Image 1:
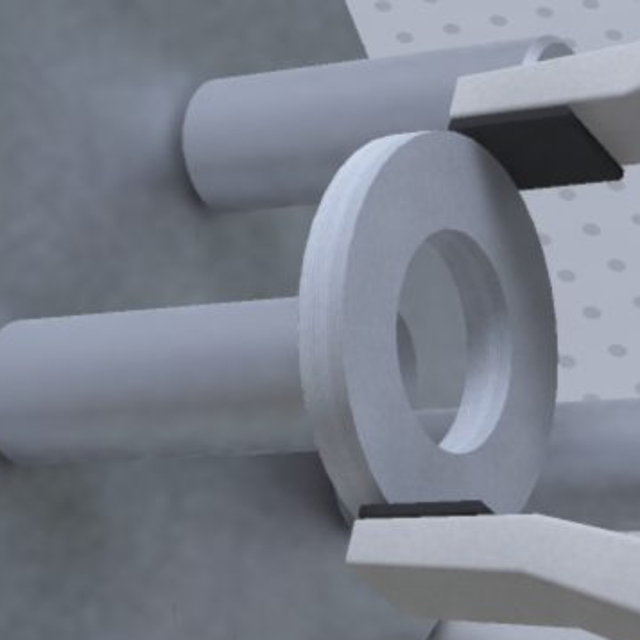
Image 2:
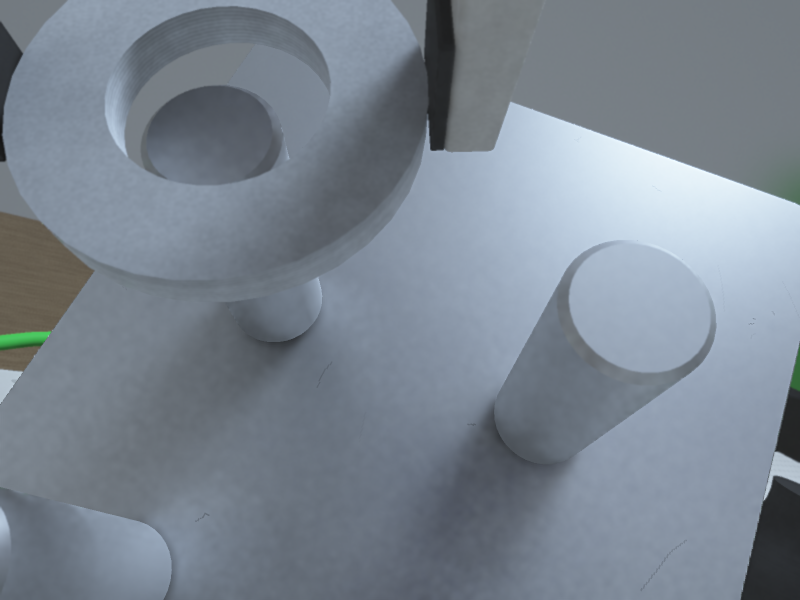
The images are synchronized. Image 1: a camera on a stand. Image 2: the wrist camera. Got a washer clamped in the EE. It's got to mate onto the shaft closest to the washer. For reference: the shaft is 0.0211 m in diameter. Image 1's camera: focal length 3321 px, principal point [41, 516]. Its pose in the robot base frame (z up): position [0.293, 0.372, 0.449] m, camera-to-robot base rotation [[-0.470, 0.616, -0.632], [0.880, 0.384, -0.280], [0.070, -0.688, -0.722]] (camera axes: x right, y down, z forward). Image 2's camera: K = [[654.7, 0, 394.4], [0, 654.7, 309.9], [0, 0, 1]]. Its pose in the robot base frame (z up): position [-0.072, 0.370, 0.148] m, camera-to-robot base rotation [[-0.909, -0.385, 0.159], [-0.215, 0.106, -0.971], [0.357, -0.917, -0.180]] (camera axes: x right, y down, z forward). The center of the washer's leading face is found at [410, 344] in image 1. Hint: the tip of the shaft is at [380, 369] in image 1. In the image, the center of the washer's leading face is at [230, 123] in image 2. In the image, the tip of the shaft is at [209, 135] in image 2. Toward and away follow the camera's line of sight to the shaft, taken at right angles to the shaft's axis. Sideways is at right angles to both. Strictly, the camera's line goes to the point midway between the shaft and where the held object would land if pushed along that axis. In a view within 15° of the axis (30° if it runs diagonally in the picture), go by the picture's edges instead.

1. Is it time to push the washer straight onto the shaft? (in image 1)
Yes. It's lined up and straight, so push it straight on.
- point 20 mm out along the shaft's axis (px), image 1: [511, 360]
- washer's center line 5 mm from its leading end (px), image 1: [443, 342]
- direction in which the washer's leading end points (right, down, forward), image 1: [-0.79, 0.03, 0.61]
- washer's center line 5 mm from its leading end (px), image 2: [221, 99]
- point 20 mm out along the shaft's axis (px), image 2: [166, 29]
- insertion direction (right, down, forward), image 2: [0.00, 0.39, 0.92]
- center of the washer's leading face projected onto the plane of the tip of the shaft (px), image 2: [235, 138]
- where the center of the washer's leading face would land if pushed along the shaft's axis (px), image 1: [389, 345]
